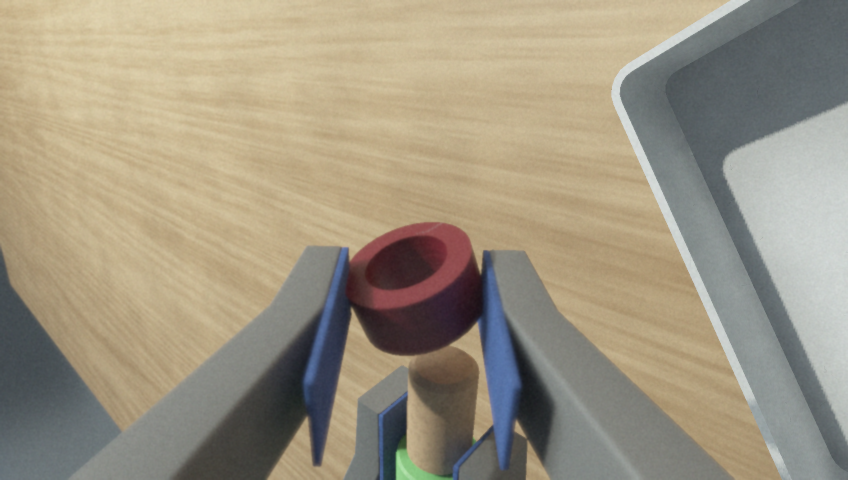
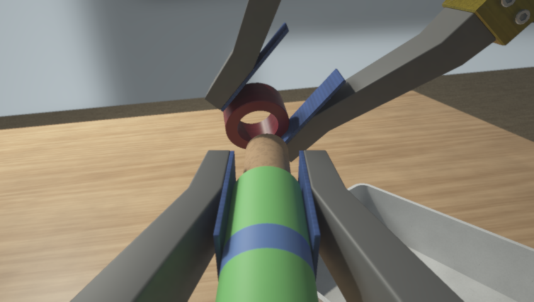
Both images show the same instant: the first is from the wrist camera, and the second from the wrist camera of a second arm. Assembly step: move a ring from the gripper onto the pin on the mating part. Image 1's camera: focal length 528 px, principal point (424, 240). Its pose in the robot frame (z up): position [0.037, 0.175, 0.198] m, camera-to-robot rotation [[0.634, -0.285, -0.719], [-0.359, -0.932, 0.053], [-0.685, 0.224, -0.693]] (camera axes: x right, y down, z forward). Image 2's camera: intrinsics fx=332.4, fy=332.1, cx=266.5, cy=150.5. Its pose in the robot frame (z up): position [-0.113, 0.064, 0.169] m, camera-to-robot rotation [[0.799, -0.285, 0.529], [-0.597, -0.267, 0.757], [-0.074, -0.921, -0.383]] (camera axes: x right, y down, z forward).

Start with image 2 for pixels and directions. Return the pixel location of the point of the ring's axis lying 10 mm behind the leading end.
(254, 111)
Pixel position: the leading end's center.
(257, 127)
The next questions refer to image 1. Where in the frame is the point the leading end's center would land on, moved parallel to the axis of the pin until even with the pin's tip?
(422, 362)
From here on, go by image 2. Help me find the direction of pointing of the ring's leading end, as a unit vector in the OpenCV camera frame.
[0.18, 0.70, -0.69]
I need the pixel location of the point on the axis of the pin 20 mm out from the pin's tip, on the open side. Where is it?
(266, 127)
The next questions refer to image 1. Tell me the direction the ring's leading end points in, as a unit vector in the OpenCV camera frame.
[0.29, 0.79, 0.53]
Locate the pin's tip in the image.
(444, 363)
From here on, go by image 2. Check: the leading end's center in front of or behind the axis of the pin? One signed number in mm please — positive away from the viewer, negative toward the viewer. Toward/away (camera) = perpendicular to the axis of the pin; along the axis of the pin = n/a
-2.8
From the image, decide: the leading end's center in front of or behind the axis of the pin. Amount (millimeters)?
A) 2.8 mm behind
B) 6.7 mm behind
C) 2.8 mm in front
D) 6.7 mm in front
C
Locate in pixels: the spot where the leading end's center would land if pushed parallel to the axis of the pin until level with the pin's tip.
(257, 143)
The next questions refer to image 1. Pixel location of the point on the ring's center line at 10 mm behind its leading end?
(409, 270)
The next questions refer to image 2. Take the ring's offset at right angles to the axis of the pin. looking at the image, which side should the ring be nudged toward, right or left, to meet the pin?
right
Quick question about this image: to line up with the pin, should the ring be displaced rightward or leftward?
It should be displaced rightward.
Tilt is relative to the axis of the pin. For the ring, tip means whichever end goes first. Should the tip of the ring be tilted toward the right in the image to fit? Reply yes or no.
no
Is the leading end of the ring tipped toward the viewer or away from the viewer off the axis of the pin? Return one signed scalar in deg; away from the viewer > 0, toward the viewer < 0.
16
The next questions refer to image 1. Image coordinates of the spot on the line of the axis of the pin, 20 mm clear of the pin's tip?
(448, 284)
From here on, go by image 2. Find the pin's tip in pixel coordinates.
(266, 150)
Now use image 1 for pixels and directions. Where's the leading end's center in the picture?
(424, 308)
